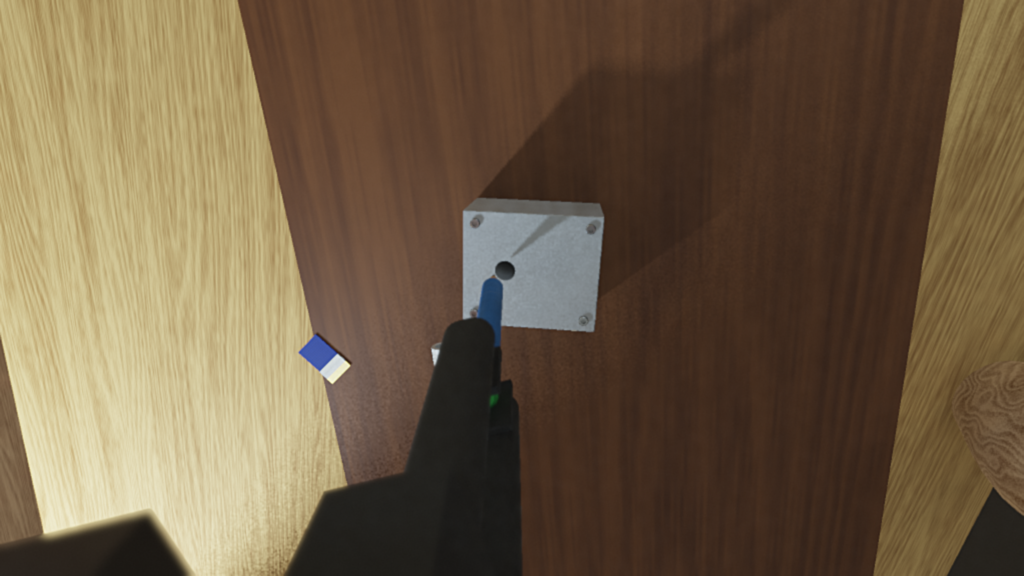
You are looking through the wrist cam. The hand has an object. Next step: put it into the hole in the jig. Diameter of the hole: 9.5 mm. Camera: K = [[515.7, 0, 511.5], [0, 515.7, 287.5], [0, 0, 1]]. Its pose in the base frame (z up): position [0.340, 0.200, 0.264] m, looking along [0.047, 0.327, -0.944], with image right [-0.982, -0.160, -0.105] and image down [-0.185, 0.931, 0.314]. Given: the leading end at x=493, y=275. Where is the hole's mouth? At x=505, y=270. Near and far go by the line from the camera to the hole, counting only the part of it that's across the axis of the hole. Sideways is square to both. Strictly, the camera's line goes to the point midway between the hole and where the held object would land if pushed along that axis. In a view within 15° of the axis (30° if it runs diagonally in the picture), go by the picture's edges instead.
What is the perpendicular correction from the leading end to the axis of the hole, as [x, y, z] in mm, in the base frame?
[-4.3, -1.7, 0.0]
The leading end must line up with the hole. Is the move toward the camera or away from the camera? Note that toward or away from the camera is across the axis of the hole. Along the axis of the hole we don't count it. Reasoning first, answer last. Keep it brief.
Leading end at x=493, y=275, hole at x=505, y=270
Gap along the axis ≈ 4.9 mm
Pushed straight in, it lands at x=495, y=272
Its miss has a component of 5.5 px away from the camera
Scale that way ≈ 2.06 px/mm
Offset = 5.5 / 2.06 = 2.7 mm
Answer: Toward
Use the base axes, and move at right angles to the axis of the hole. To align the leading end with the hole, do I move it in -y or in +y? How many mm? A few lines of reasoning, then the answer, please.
Move right ≈ 3.7 mm, along [-0.97, 0.24, 0.00]
Move away from the camera ≈ -2.6 mm, along [0.24, 0.97, 0.00]
y: 3.7 × 0.24 + -2.6 × 0.97 = -1.6 mm
Answer: 1.6 mm -y
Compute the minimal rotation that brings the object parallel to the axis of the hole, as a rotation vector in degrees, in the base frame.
[1, 6, 0]
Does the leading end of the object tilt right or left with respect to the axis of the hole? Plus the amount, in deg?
6° left
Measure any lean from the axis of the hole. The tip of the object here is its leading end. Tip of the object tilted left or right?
Left
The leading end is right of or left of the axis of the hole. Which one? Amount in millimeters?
3.7 mm left
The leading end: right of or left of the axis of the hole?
Left
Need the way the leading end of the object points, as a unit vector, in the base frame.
[0.11, -0.02, -0.99]
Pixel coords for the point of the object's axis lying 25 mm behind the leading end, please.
x=491, y=295
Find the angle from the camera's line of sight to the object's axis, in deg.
19
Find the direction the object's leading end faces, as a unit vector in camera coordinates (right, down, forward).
[0.00, -0.35, 0.94]
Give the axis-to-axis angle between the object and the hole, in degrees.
6
